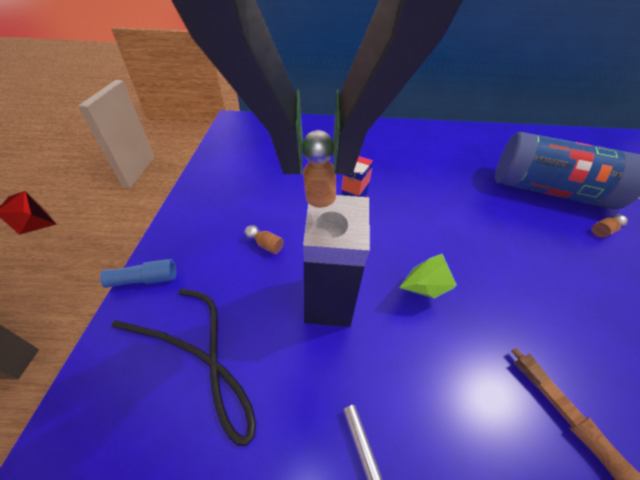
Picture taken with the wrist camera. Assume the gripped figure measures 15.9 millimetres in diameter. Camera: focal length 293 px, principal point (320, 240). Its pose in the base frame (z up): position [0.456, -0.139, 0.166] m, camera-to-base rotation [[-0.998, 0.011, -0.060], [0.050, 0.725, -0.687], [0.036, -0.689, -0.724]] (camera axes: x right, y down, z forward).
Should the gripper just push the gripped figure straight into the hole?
Not yet. Tilt the gripped figure's back end 4 degrees right and 4 degrees to the near side, pivoting on its leading end. Move the gripped figure 7 mm right and 8 mm to the near side. Then push it straight in.

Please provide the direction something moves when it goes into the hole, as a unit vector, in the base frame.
[-0.02, -0.20, -0.98]

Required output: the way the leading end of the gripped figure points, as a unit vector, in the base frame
[-0.09, -0.13, -0.99]

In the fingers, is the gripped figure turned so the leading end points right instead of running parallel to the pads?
yes

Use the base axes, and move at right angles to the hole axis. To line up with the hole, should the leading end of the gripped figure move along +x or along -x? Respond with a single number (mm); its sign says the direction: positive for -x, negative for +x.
6

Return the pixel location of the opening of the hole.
(332, 224)

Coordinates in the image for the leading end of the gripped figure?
(321, 197)

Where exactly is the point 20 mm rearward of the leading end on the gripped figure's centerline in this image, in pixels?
(319, 167)

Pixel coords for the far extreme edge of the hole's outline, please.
(332, 211)

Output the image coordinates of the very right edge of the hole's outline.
(348, 225)

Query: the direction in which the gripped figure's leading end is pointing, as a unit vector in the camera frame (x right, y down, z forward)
[0.04, 0.58, 0.81]

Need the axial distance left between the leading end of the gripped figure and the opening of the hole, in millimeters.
13

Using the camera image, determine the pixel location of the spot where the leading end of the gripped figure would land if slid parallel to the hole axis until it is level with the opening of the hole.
(320, 212)
